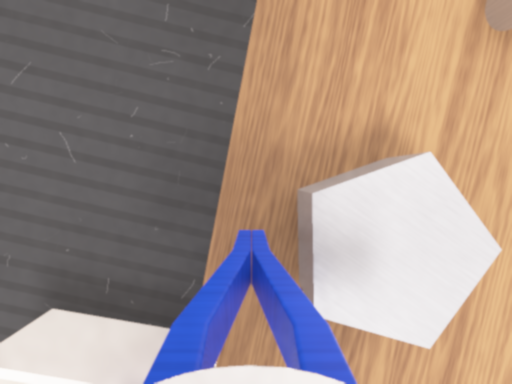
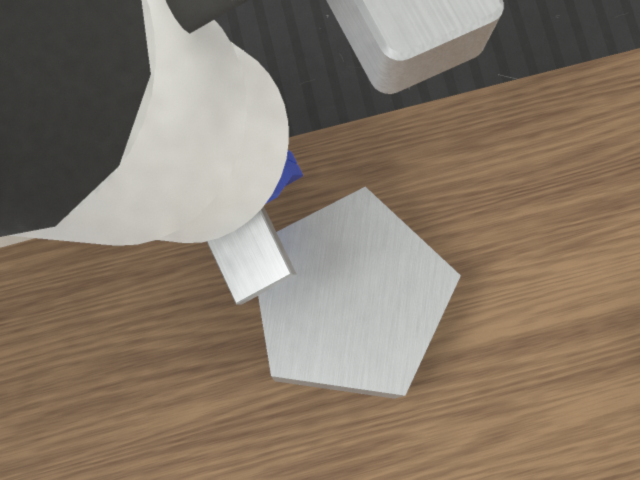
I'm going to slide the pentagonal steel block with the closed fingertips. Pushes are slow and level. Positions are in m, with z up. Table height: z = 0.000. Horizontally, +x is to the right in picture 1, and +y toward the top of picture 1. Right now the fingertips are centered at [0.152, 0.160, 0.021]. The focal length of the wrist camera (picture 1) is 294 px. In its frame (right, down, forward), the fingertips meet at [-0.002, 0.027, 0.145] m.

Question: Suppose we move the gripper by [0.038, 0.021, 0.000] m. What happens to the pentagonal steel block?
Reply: It slides, and turns clockwise by about 10° (seen from above).

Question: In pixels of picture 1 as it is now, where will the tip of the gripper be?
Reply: [328, 204]

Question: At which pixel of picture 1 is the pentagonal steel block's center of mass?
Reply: [377, 242]

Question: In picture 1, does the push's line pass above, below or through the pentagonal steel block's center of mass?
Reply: Above it

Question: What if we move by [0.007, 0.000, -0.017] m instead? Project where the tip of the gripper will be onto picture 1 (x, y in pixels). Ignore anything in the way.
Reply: [264, 239]

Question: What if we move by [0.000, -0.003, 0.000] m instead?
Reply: [250, 252]
